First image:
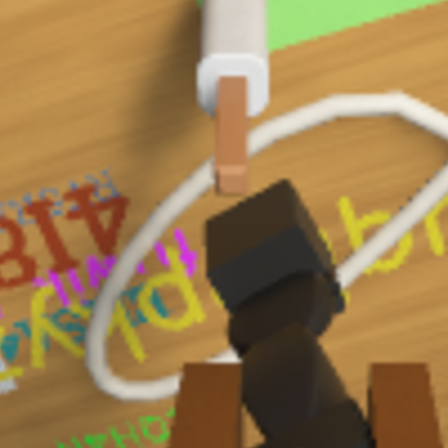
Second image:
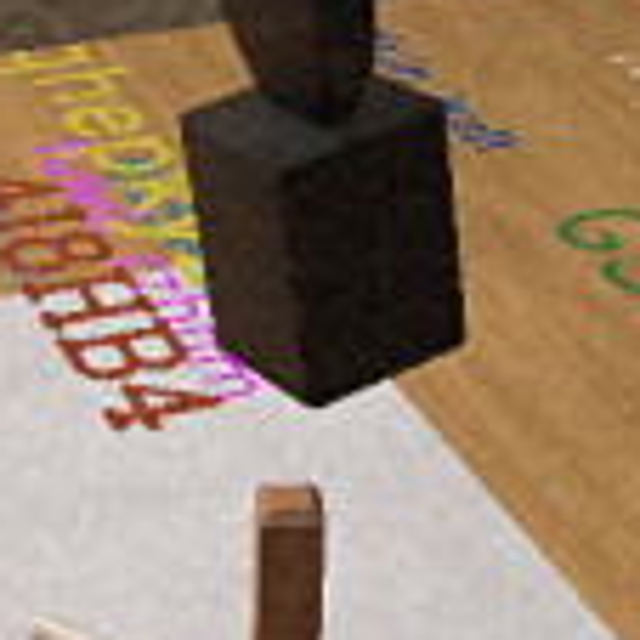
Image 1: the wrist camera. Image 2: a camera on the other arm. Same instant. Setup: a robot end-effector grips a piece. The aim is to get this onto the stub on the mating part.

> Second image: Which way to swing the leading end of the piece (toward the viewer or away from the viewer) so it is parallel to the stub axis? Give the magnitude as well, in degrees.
Away, 2°
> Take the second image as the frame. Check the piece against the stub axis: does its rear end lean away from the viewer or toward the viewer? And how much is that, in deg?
Away, 2°
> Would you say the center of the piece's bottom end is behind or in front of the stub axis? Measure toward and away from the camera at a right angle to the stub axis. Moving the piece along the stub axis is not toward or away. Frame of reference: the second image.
Behind
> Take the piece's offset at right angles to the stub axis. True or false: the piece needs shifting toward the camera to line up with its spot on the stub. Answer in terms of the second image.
True
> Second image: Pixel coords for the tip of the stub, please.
(290, 496)
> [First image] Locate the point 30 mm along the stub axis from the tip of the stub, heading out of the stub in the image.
(229, 284)
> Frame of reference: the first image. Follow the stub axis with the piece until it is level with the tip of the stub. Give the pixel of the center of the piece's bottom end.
(267, 205)
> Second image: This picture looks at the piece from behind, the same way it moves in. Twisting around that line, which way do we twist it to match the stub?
Clockwise.
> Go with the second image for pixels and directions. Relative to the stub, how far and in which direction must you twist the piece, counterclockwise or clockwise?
Twist it 27° clockwise.
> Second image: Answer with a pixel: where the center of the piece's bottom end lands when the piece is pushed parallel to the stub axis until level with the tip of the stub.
(334, 455)
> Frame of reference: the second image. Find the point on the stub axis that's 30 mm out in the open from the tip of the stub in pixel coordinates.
(302, 152)
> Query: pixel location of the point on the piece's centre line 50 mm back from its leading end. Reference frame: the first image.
(293, 391)
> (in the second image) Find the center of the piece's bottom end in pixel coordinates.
(340, 345)
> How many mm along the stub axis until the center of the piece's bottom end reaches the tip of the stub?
10 mm
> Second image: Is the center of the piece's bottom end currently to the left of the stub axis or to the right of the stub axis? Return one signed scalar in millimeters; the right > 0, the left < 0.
3
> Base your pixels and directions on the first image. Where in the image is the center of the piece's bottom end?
(267, 238)
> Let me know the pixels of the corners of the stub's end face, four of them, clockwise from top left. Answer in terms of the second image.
(261, 482), (314, 480), (320, 510), (266, 512)
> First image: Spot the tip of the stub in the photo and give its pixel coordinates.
(231, 183)
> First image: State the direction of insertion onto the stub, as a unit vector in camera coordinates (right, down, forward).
[-0.04, -0.61, 0.80]
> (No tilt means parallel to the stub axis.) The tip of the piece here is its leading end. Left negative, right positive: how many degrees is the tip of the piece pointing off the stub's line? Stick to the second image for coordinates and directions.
9°
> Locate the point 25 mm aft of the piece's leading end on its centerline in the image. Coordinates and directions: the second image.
(301, 46)
